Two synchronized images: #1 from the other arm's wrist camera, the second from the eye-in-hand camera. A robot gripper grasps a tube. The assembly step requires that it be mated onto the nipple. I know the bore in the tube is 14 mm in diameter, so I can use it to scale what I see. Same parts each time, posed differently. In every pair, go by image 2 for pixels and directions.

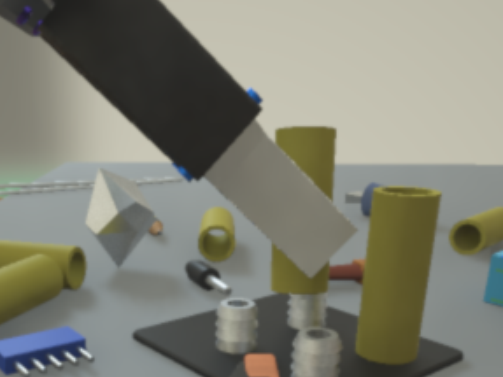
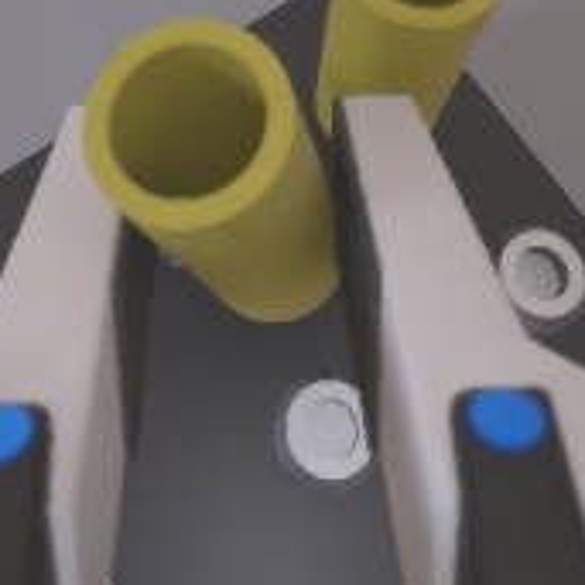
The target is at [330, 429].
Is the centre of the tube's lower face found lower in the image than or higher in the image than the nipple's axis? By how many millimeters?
Higher, 21.0 mm
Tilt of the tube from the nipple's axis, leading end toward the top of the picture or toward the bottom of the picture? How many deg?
Down, 1°

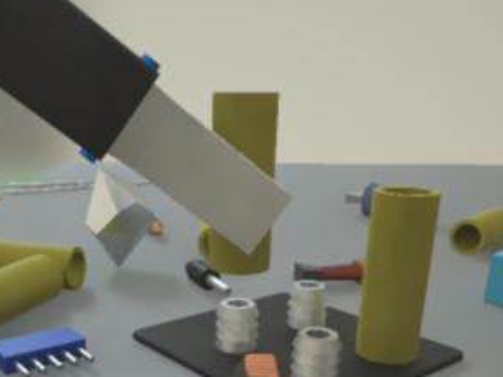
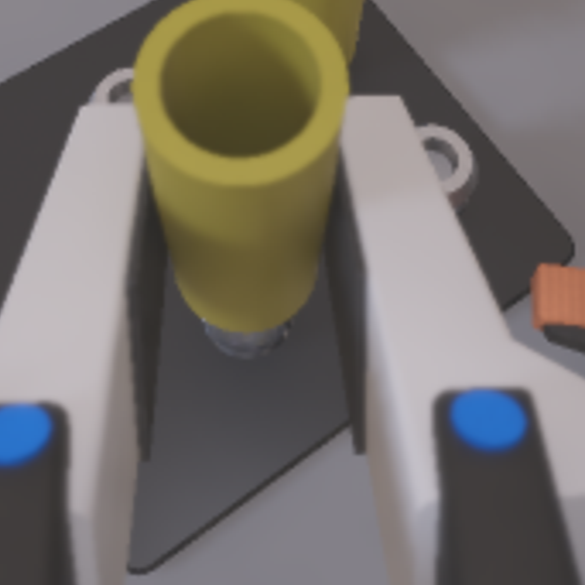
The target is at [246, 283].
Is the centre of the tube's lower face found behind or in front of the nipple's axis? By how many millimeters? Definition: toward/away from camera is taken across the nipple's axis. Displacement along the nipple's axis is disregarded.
Behind, 0.1 mm
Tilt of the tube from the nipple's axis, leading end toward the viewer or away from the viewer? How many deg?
0°

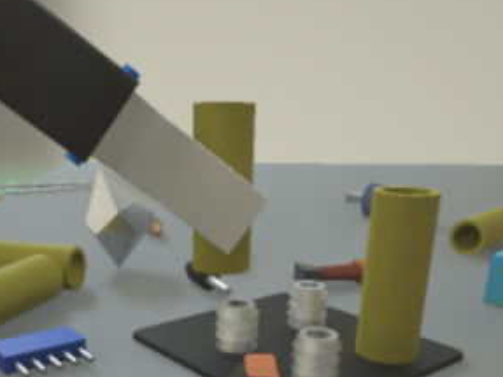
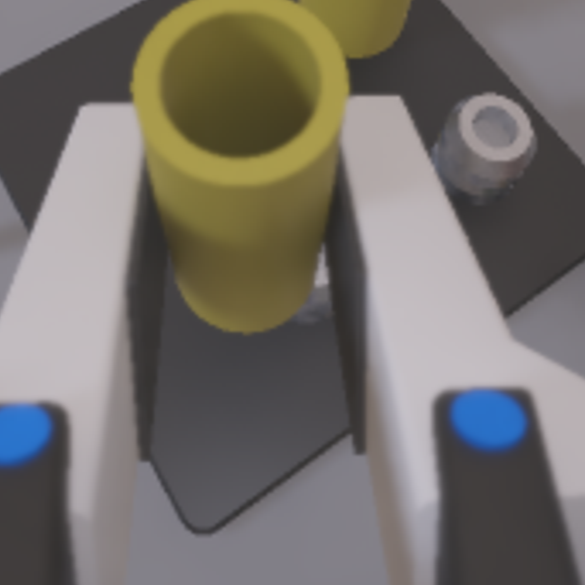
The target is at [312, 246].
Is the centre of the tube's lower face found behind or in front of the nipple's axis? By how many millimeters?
In front, 6.1 mm

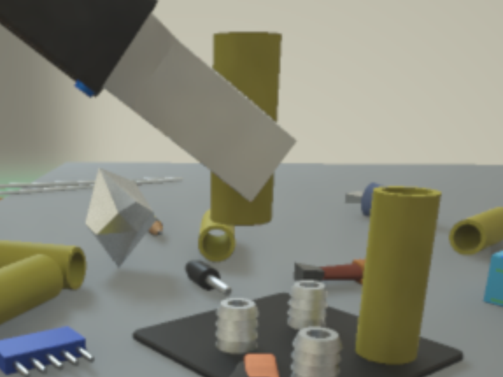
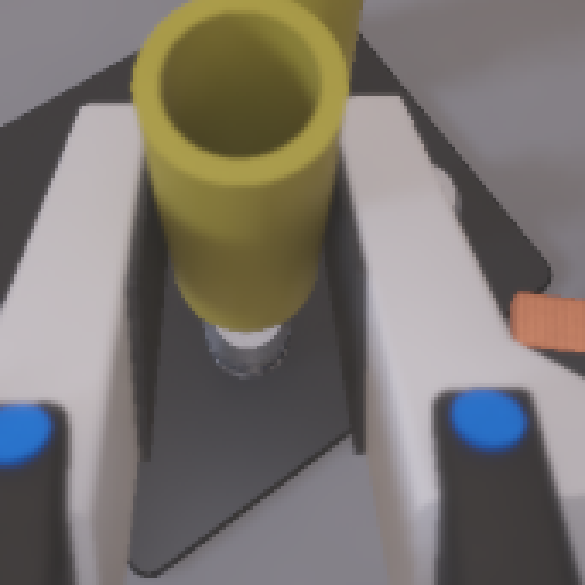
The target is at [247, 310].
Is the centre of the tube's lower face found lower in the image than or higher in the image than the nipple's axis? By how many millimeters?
0.0 mm
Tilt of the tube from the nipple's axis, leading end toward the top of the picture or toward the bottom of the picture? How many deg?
0°

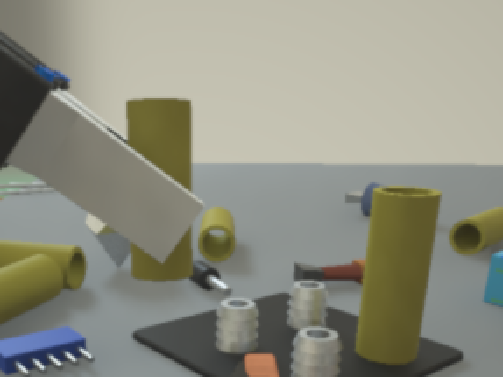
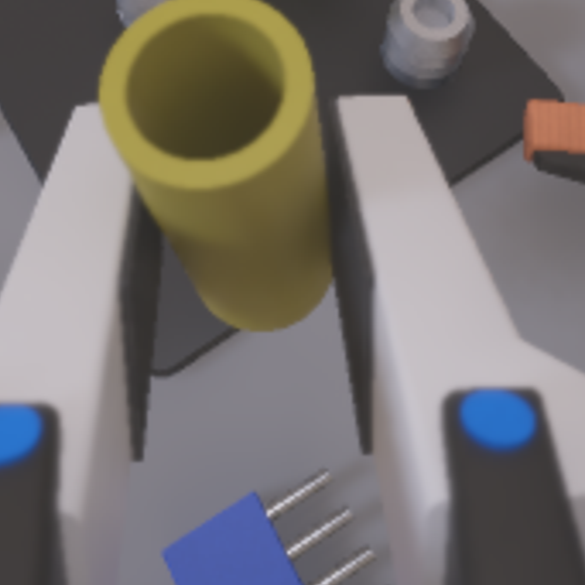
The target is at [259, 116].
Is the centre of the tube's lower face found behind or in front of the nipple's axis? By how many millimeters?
In front, 23.6 mm
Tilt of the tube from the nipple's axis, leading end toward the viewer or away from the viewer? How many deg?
0°
